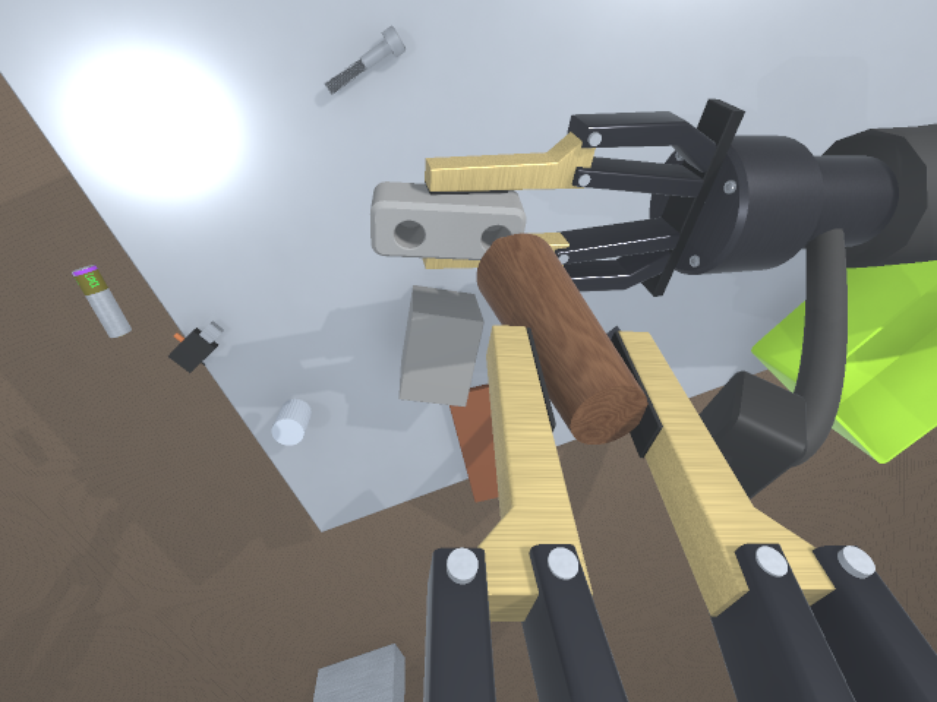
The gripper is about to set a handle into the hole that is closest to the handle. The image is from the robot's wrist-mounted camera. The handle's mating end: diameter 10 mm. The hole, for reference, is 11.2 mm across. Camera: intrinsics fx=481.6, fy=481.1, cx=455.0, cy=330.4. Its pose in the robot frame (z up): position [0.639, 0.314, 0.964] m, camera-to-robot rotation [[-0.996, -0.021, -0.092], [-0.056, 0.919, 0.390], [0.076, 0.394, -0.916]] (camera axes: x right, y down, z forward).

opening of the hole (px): (496, 239)
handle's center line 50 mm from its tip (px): (554, 331)
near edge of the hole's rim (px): (493, 226)
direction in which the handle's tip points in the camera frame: [-0.20, -0.57, 0.80]
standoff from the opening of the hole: 10.8 mm
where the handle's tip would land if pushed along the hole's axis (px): (498, 234)
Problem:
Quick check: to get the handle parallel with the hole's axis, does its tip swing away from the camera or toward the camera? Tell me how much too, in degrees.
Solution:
toward, 3 degrees
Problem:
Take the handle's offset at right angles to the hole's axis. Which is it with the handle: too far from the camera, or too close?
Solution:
Too close to the camera, 2.0 mm.
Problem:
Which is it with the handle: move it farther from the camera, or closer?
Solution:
Move it farther from the camera, 2.0 mm.
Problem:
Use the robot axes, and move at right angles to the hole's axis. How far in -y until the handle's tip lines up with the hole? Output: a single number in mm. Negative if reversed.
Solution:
-2.2
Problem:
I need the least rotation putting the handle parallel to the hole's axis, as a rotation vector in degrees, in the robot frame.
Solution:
[-6, 8, -2]
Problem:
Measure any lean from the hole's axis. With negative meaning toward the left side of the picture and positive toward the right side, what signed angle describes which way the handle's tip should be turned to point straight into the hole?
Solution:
+9°
